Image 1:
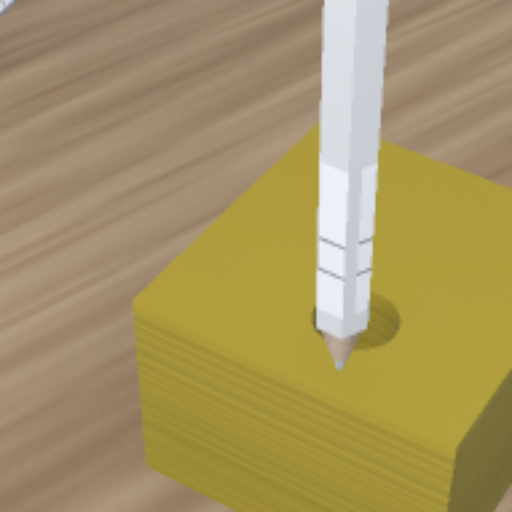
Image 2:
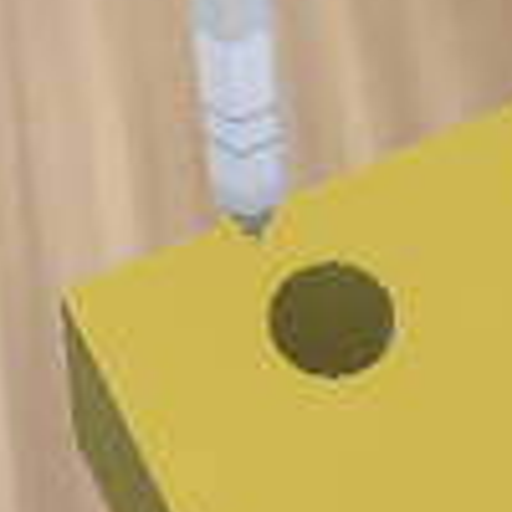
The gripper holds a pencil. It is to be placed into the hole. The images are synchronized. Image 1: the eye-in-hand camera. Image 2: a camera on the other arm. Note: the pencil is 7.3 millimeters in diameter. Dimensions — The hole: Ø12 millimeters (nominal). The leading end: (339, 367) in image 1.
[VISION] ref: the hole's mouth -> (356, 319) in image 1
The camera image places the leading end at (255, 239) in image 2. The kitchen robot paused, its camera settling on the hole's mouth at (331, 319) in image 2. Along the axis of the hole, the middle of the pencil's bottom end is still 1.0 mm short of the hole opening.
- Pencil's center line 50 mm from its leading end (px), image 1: (352, 58)
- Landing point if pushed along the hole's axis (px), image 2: (255, 244)
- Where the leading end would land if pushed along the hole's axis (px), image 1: (339, 373)
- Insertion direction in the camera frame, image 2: [-0.01, 0.33, 0.95]
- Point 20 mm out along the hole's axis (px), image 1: (364, 203)
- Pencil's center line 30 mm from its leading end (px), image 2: (237, 58)
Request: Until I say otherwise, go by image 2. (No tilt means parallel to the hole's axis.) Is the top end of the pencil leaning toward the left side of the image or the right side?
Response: Left side
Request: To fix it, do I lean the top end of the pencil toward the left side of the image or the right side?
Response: Right side
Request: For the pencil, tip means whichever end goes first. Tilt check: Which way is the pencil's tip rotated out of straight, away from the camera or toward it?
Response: The tip is rotated 3° toward the camera.
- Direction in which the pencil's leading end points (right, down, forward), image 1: [-0.07, 0.69, 0.72]
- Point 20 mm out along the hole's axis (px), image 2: (339, 219)
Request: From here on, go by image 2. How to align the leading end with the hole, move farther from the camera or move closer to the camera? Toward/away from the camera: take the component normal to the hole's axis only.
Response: Closer
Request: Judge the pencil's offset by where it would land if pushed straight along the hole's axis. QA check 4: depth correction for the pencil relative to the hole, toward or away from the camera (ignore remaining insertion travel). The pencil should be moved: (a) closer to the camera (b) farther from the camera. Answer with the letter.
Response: a
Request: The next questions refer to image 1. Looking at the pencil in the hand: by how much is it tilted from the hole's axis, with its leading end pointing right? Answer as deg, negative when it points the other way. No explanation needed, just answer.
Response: 1
